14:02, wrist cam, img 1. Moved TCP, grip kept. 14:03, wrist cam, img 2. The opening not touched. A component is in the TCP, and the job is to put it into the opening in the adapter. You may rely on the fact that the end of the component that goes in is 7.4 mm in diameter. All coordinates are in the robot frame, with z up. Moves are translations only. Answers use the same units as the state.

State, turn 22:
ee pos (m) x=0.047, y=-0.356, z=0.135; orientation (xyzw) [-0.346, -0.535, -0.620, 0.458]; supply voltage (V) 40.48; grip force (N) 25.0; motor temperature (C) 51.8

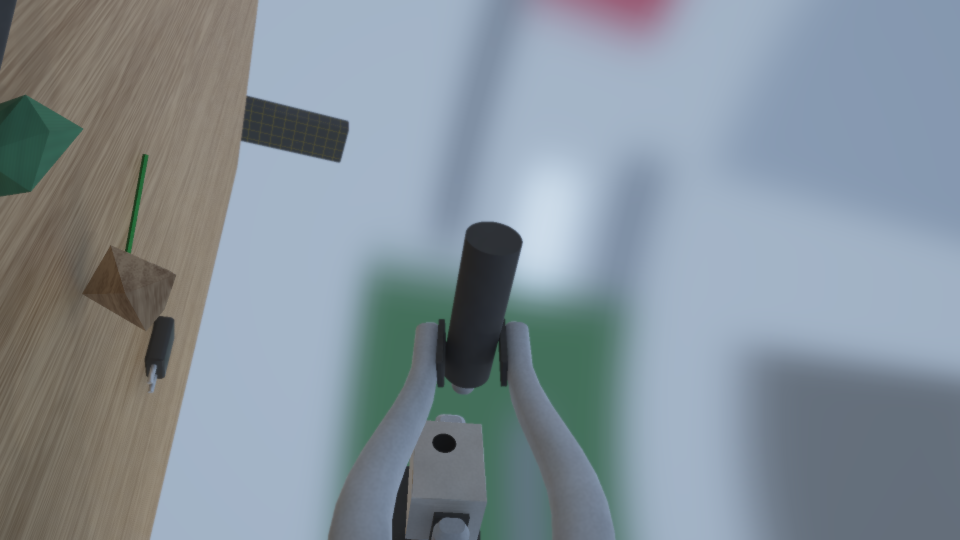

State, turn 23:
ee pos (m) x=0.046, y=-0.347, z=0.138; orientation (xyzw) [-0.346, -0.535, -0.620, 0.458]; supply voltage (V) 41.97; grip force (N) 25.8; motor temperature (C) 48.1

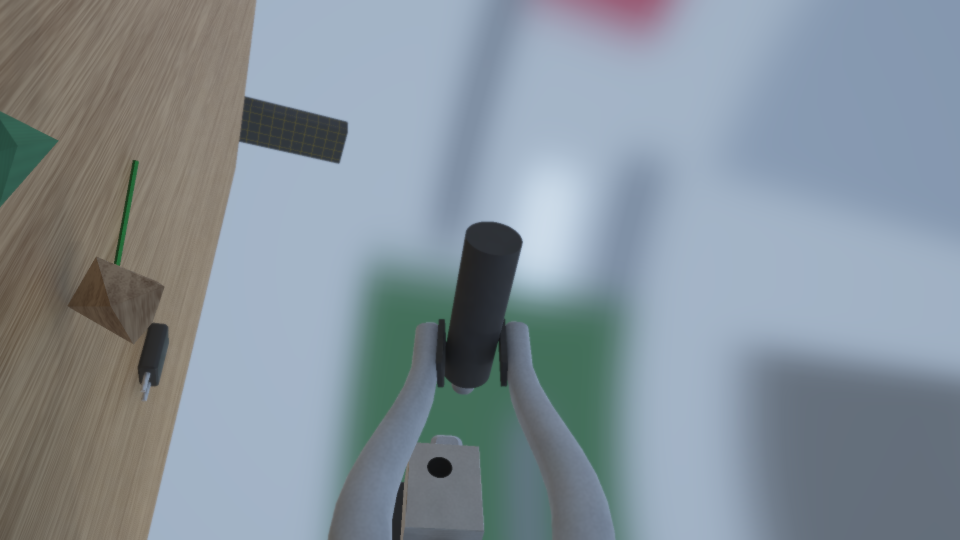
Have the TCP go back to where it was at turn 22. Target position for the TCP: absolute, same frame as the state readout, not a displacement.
x=0.047, y=-0.356, z=0.135
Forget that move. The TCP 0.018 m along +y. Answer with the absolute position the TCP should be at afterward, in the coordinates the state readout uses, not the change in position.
x=0.046, y=-0.329, z=0.138
